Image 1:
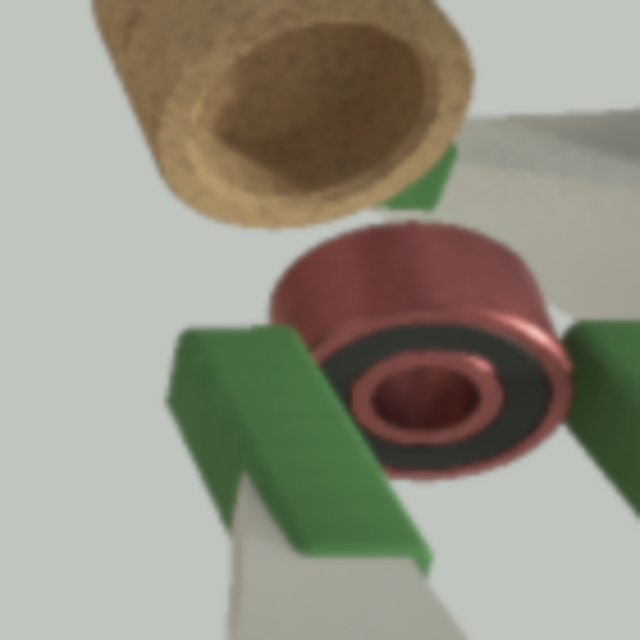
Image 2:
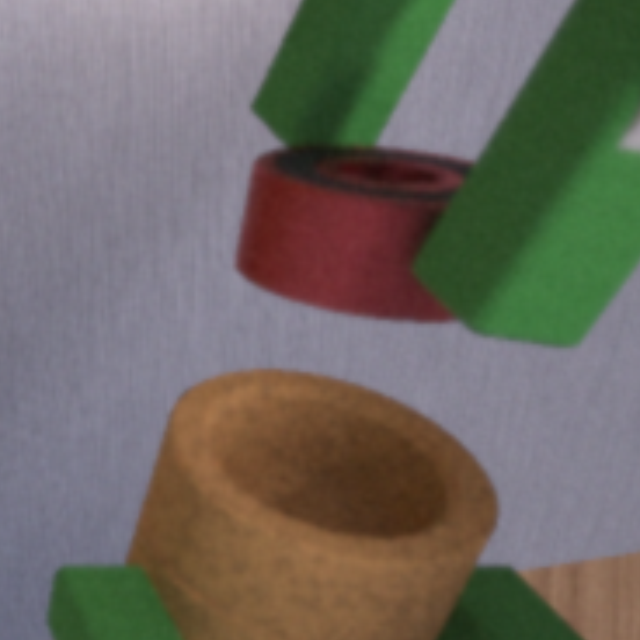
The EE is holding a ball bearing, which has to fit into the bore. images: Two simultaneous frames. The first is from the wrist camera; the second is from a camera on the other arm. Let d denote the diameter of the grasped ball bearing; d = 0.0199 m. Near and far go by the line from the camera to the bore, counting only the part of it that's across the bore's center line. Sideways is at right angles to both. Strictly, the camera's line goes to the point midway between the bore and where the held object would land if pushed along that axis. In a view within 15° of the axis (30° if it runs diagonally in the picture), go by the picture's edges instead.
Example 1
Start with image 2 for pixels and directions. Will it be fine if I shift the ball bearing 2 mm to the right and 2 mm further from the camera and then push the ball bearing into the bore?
Not yet. Swing the ball bearing's back end 7° to the right and 9° nearer to the camera, pivoting on its leading end. Then make that move, and push it straight in.
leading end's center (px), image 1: (400, 311)
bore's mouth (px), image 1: (312, 119)
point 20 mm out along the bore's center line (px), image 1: (407, 283)
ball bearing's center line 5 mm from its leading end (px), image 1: (414, 358)
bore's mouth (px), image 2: (327, 455)
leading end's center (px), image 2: (363, 277)
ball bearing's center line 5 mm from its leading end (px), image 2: (377, 220)
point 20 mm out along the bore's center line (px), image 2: (402, 272)
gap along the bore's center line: 20 mm
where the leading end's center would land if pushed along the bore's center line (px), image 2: (293, 458)
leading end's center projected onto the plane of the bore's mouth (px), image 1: (309, 148)
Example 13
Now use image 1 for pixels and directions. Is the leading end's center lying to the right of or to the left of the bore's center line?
left
